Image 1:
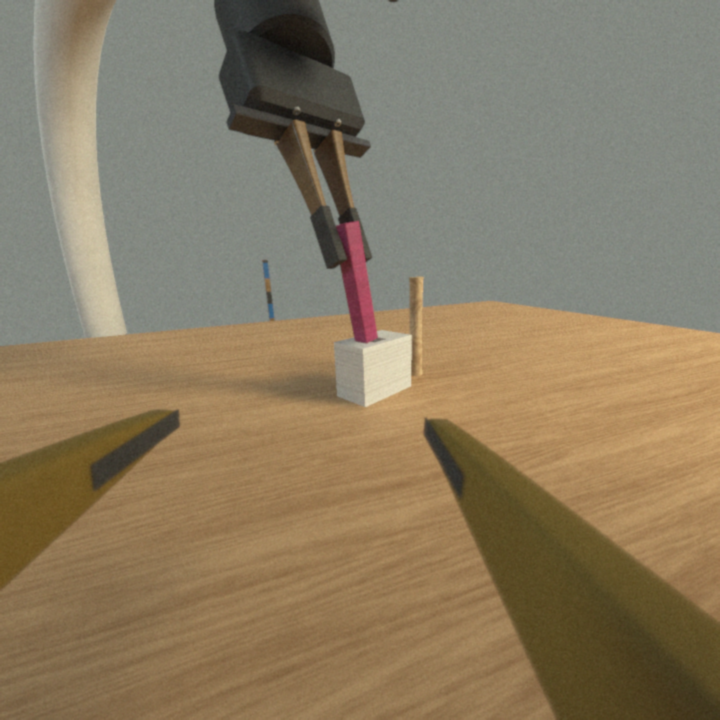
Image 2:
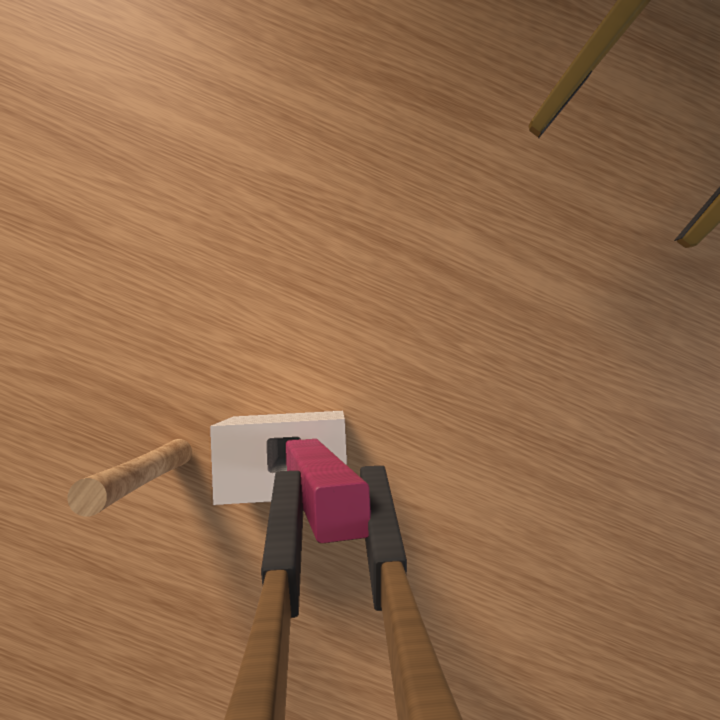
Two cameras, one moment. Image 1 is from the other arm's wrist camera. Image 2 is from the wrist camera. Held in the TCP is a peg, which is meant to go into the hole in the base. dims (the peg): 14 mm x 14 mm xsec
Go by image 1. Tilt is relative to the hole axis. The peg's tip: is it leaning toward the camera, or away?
away
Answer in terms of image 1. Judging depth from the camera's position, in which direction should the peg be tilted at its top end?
Away from the camera's position
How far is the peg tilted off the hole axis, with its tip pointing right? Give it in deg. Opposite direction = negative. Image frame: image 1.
8
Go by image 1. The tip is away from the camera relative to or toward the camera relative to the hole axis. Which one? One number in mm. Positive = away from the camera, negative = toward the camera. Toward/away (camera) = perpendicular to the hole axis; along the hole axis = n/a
-5.1
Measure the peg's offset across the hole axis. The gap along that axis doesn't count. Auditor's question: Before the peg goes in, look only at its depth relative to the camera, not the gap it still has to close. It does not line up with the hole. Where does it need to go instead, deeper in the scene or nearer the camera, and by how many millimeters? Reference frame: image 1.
Deeper in the scene, 5.1 mm
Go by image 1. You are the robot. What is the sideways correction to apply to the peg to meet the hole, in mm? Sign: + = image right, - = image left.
+6.0 mm
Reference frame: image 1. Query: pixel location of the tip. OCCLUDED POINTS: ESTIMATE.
(366, 339)
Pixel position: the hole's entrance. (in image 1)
(374, 339)
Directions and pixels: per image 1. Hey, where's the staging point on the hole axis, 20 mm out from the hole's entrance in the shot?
(373, 314)
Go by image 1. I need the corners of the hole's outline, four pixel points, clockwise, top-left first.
(360, 339), (373, 336), (387, 339), (374, 342)
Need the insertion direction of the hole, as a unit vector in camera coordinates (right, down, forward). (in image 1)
[0.04, 0.96, 0.29]
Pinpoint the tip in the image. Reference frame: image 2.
(303, 456)
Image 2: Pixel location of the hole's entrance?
(284, 454)
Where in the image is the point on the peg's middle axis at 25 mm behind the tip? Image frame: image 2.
(311, 467)
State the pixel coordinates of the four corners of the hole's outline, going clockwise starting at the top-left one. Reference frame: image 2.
(266, 438), (301, 436), (303, 471), (267, 473)
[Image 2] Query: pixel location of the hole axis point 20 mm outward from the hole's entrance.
(278, 463)
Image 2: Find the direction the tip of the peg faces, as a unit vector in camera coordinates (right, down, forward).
[-0.23, 0.03, 0.97]
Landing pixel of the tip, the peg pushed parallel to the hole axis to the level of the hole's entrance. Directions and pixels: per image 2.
(303, 455)
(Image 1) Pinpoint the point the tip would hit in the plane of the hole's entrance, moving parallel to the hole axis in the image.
(366, 341)
